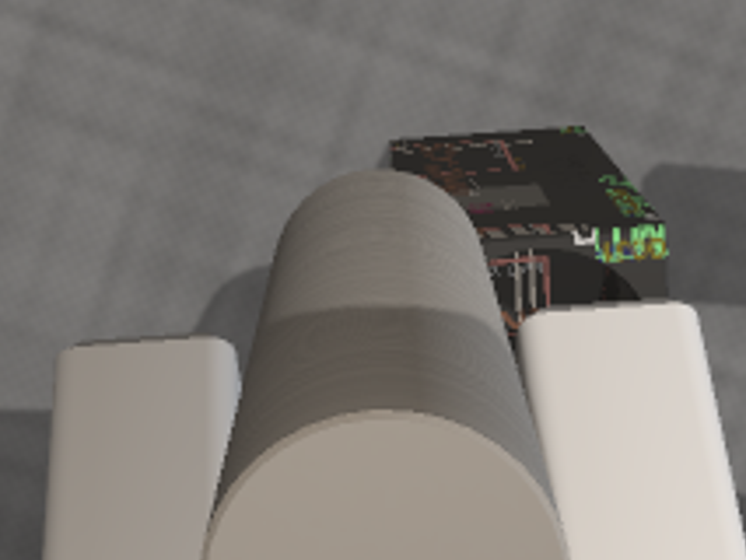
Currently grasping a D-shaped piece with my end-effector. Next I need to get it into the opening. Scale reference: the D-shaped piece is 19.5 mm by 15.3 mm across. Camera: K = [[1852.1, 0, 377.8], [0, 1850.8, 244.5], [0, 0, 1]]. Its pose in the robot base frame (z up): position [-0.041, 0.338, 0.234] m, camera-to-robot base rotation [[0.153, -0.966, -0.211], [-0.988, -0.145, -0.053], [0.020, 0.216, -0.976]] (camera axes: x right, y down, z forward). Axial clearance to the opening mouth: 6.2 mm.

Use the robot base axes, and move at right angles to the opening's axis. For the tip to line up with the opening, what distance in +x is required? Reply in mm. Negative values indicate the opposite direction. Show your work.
Move right ≈ 16.0 mm, along [0.15, -0.99, 0.00]
Move down in the image ≈ 10.2 mm, along [-0.99, -0.15, 0.00]
x: 16.0 × 0.15 + 10.2 × -0.99 = -7.7 mm
So: -7.7
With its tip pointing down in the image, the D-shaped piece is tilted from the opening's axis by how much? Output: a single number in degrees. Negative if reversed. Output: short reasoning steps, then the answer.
Tip at (378, 272)
50 mm back along its center line: (382, 437)
If it were straight, that would be at (394, 448)
The difference has a component of 10.8 px up in the image
At about 14.52 px/mm, that's 10.8 / 14.52 = 0.7 mm
Its rear end leans asin(0.7 / 50) = 1° that way, so its tip points down in the image
So: 1
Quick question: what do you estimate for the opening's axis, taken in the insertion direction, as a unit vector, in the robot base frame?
[0.00, 0.00, -1.00]
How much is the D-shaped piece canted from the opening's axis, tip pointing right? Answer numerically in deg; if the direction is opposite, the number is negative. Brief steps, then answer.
Tip at (378, 272)
50 mm back along its center line: (382, 437)
If it were straight, that would be at (394, 448)
The difference has a component of 12.5 px left
At about 15.24 px/mm, that's 12.5 / 15.24 = 0.8 mm
Its rear end leans asin(0.8 / 50) = 1° that way, so its tip points right
So: 1
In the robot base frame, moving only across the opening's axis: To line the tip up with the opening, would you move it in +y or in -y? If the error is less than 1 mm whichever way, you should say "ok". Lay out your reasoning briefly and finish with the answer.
Move right ≈ 16.0 mm, along [0.15, -0.99, 0.00]
Move down in the image ≈ 10.2 mm, along [-0.99, -0.15, 0.00]
y: 16.0 × -0.99 + 10.2 × -0.15 = -17.4 mm
So: -y
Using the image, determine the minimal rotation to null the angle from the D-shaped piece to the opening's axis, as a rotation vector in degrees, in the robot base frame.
[1, -1, 0]
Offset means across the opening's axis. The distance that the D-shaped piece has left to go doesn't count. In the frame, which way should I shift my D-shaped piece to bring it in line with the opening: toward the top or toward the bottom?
bottom
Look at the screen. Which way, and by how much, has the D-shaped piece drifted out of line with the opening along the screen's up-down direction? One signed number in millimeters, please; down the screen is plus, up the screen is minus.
-10.2 mm
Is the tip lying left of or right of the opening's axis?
Left
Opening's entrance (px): (543, 359)
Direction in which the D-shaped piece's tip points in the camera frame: [0.00, -0.20, 0.98]
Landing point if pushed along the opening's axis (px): (377, 257)
